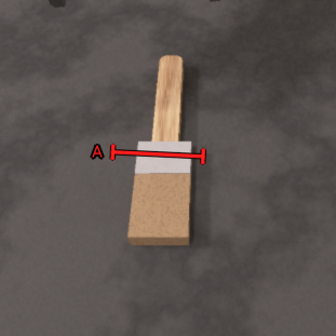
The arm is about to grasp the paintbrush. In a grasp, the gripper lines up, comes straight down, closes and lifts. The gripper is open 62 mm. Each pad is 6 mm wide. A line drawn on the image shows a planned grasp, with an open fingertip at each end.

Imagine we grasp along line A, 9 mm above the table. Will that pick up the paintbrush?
Yes.
